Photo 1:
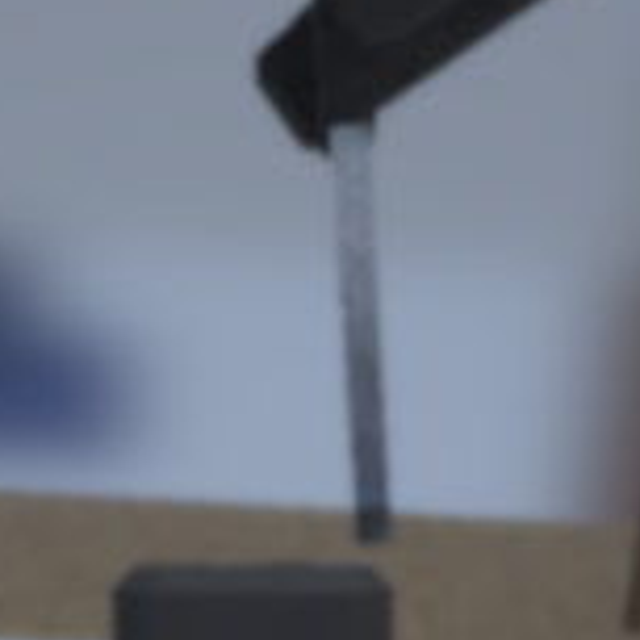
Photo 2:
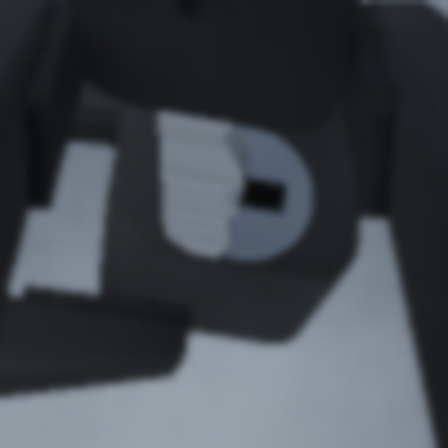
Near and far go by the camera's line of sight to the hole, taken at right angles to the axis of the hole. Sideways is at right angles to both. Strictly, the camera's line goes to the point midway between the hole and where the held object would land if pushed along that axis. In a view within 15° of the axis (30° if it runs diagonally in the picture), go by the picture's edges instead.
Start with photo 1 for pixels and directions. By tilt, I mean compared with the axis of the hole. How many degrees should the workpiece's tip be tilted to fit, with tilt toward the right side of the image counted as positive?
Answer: -5°

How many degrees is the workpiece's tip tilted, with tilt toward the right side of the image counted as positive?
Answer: 5°

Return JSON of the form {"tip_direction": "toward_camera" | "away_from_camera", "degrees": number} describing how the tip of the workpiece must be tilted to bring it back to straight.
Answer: {"tip_direction": "toward_camera", "degrees": 7}

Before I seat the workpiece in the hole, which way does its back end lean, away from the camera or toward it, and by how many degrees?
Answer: Toward the camera, by 7 degrees.

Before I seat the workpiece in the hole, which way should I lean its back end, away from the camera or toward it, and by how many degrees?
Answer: Away from the camera, by 7 degrees.

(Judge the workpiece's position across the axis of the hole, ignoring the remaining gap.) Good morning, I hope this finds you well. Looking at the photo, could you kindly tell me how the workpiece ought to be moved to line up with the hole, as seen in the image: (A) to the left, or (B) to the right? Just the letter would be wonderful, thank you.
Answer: A

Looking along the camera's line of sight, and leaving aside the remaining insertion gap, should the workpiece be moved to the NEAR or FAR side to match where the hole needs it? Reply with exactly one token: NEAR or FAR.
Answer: FAR

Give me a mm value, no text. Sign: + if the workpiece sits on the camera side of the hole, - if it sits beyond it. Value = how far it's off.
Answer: 2.8
